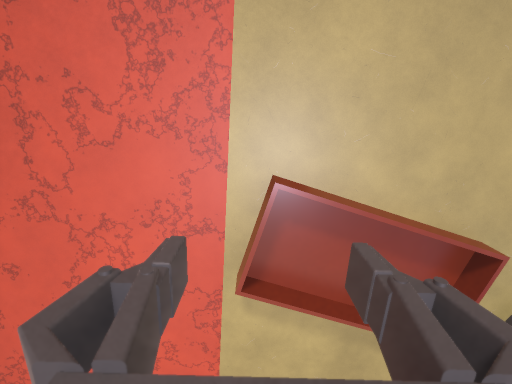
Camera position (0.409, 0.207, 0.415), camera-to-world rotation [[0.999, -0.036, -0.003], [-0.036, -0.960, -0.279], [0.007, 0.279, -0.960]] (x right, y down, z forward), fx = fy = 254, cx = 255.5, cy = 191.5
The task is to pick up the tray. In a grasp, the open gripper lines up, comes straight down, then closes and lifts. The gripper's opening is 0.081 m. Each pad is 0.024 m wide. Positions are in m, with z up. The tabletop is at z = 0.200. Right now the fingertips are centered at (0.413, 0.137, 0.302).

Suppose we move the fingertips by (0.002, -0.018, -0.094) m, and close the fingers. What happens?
It's held firmly, and lifts cleanly.

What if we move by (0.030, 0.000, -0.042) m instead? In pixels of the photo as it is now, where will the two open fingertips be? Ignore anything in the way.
(248, 224) and (370, 228)

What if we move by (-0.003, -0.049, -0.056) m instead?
(208, 277) and (314, 280)

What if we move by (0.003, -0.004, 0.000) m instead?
(194, 267) and (352, 273)

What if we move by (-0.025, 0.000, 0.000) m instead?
(137, 261) and (298, 267)
